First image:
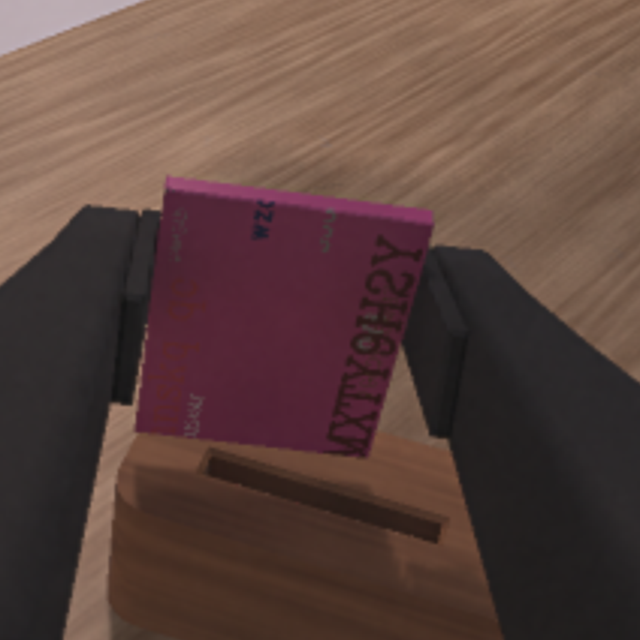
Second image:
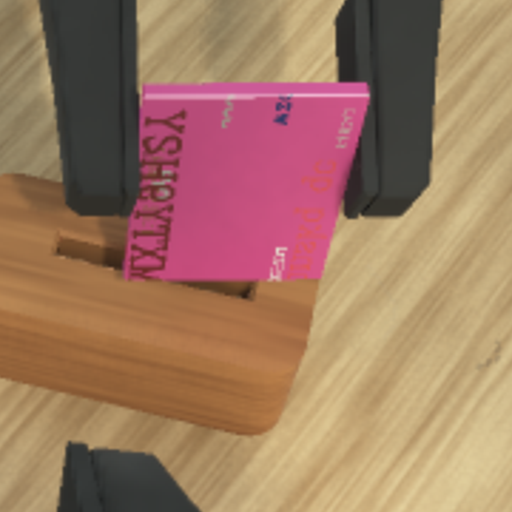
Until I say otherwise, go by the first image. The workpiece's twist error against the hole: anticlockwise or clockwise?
The twist error is anticlockwise.
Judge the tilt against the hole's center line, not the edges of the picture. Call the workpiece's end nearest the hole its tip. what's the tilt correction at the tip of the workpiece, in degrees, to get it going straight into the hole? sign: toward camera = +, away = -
+5°
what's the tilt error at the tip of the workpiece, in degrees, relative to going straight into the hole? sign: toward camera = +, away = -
-5°
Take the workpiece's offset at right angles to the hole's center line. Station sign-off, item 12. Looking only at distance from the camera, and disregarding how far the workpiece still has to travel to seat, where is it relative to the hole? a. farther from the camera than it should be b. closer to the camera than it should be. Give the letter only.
a
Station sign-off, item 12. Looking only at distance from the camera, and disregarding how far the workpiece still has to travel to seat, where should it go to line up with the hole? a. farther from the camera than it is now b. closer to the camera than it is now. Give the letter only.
b
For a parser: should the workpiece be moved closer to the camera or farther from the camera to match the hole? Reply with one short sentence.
It should be moved closer to the camera.
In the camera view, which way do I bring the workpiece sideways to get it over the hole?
To the right
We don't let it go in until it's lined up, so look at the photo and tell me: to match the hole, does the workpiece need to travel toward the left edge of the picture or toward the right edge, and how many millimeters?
Toward the right edge, 8 mm
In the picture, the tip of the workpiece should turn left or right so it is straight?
right
